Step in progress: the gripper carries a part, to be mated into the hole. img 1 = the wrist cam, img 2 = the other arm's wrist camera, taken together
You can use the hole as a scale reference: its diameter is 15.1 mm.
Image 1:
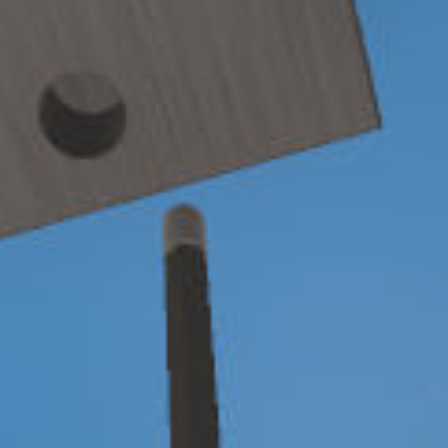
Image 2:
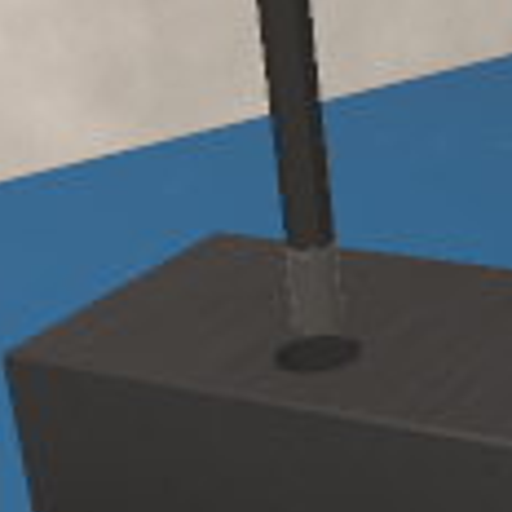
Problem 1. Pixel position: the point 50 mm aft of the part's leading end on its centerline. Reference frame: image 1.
[191, 375]

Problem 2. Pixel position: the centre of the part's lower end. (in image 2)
[319, 328]

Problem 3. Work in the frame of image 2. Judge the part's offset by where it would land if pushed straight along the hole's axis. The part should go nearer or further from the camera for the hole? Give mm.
Further, 21.9 mm.

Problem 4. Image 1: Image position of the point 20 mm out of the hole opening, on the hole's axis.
[74, 163]

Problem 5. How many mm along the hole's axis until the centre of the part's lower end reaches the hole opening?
14.0 mm

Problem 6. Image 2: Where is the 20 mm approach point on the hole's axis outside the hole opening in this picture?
[305, 243]

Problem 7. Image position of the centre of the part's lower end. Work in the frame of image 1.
[183, 221]

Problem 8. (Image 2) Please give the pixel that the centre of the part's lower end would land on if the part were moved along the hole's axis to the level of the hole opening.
[329, 409]

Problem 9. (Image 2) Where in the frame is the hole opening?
[318, 352]

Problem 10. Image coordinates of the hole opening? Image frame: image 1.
[82, 116]

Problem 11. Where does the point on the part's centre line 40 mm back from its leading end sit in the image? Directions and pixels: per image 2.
[291, 76]

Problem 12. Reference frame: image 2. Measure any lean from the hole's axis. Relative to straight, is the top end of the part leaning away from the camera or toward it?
It leans 3 degrees toward the camera.

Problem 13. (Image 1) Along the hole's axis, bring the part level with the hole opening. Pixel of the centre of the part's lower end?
[184, 187]
